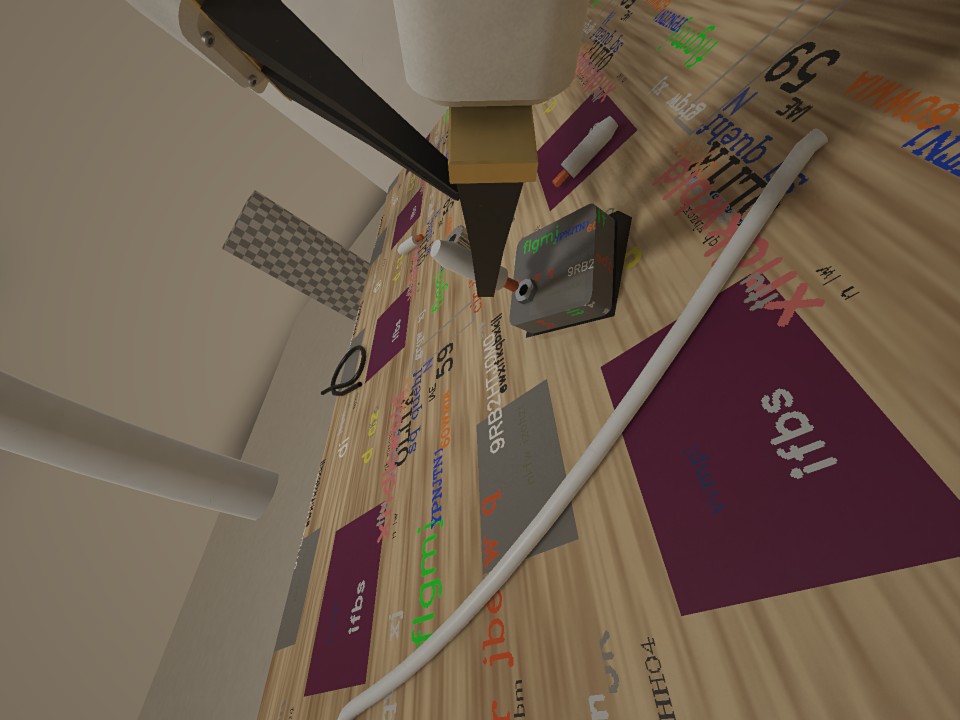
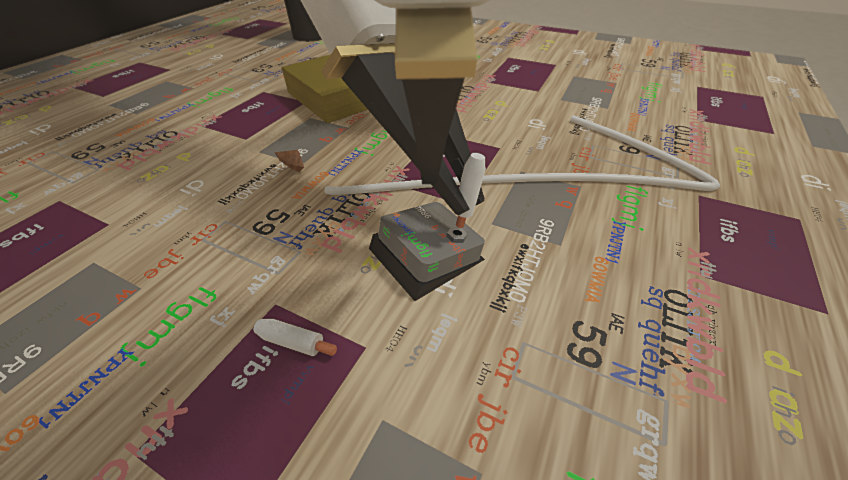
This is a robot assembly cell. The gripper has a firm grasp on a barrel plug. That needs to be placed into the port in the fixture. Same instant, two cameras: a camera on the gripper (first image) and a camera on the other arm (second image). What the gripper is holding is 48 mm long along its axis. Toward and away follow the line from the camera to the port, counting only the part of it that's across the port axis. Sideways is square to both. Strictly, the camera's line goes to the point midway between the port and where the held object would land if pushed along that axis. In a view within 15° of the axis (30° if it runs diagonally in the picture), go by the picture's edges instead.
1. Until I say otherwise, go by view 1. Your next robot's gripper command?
It's lined up and straight, so guide it straight in.
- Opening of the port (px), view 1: (523,289)
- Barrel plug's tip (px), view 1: (516,287)
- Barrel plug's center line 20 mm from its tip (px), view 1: (485,272)
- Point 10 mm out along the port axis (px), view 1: (509,283)
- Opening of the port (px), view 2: (457,232)
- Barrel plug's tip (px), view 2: (459,226)
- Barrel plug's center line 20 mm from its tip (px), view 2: (466,199)
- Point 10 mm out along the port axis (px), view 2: (460,220)
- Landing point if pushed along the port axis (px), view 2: (457,232)
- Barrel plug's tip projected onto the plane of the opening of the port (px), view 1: (523,290)
